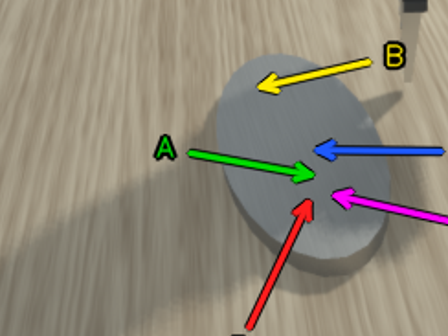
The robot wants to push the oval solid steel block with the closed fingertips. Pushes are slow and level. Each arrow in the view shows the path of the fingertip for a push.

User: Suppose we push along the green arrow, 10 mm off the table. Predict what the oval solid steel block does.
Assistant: It slides, and turns counterclockwise by about 25° (seen from above).
